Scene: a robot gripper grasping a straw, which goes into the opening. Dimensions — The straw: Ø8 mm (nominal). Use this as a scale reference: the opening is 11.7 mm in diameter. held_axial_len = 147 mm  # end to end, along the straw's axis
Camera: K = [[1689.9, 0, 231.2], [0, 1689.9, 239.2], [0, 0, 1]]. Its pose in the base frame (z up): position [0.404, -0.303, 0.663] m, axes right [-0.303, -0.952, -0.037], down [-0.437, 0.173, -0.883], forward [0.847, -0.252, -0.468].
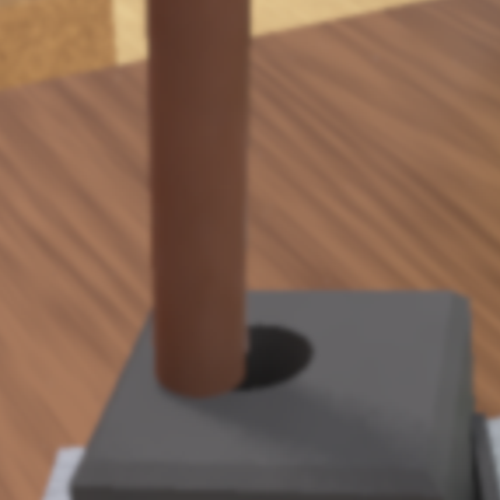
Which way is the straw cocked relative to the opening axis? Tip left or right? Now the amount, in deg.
6° left
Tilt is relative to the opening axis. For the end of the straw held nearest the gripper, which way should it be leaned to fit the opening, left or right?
left
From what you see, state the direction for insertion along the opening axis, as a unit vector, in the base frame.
[-0.05, -0.05, -1.00]
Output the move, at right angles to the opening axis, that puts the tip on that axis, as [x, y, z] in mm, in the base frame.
[1.4, -4.9, 0.2]
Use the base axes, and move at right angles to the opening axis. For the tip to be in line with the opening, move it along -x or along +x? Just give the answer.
+x
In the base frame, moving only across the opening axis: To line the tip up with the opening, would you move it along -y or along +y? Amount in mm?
5 mm -y
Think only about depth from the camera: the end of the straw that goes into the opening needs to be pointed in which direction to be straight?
Toward the camera
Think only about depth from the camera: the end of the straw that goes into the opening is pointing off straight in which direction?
Away from the camera
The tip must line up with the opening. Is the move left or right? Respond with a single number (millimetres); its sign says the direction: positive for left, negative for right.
-4
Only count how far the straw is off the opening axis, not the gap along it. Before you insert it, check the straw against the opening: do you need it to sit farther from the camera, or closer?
Farther
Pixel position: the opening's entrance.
(248, 356)
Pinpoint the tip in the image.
(199, 368)
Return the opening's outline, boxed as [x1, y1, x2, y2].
[182, 324, 313, 391]
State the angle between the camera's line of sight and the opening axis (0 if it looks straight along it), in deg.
60
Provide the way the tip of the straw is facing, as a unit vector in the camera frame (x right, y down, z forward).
[-0.01, 0.82, 0.57]
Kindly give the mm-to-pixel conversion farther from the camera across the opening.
5.7
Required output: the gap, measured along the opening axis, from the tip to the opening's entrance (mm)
1
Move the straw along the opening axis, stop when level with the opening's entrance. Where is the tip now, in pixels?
(200, 377)
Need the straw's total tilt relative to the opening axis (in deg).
11
